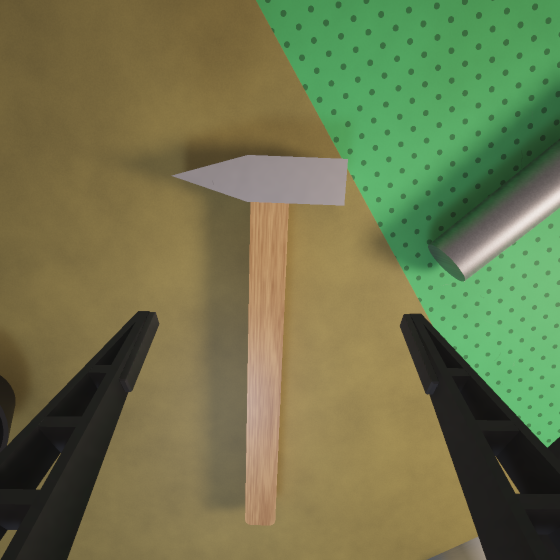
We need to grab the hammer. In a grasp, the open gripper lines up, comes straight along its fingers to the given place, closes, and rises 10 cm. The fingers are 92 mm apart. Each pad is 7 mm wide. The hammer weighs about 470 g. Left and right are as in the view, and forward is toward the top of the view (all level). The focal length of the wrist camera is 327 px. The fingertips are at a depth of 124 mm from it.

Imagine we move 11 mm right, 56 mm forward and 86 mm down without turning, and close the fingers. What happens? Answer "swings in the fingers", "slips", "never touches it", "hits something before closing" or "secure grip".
hits something before closing

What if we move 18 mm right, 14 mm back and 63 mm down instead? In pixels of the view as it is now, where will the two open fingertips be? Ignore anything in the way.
[231, 303] and [391, 304]

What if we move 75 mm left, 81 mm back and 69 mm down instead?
[90, 399] and [234, 401]
